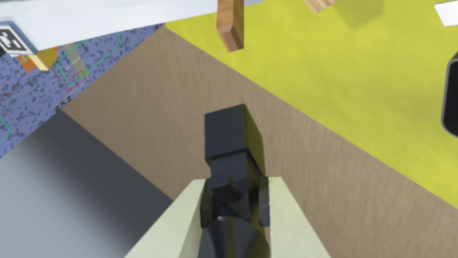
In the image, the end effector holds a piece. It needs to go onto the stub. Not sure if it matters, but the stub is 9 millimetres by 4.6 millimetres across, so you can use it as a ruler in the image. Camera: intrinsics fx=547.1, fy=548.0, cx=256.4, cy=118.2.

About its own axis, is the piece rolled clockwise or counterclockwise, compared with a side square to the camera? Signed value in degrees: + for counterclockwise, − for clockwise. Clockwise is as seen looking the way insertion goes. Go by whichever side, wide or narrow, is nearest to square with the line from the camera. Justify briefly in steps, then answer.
Across its leading end, its midline runs from [214, 131] to [254, 121]
Square to the camera, that would run from [213, 127] to [255, 125]
So it's rolled about 18° counterclockwise
Answer: 18
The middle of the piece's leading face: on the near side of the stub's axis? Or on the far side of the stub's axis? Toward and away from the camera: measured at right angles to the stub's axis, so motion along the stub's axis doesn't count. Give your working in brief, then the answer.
Leading end at [234, 126], stub at [230, 41]
Gap along the axis ≈ 19.9 mm
Pushed straight on, it lands at [235, 71]
Its miss has a component of 29.8 px to the far side
Scale that way ≈ 2.71 px/mm
Offset = 29.8 / 2.71 = 11.0 mm
Answer: Far side
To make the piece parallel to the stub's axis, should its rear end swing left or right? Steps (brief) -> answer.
Leading end at [234, 126]
30 mm back along its center line: [239, 230]
If it were straight, that would be at [232, 230]
The difference has a component of 6.8 px right
At about 4.54 px/mm, that's 6.8 / 4.54 = 1.5 mm
Its rear end leans asin(1.5 / 30) = 3° that way, so its leading end points left
Answer: Left
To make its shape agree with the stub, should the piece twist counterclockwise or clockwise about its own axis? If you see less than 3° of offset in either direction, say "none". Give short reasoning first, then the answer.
Across its leading end, its midline runs from [214, 131] to [254, 121]
Matched to the stub, that would run from [214, 131] to [254, 120]
So it's rolled about 0°
Answer: none
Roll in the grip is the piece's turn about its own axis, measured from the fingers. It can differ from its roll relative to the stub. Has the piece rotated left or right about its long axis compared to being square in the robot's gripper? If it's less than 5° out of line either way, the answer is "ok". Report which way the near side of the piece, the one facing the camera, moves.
Left
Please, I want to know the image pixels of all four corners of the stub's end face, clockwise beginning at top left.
[221, 33], [230, 31], [238, 49], [230, 51]
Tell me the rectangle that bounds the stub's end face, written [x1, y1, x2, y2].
[221, 31, 238, 51]
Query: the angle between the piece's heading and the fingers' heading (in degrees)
34
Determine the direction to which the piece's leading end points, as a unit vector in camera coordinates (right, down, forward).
[-0.06, -0.76, 0.65]
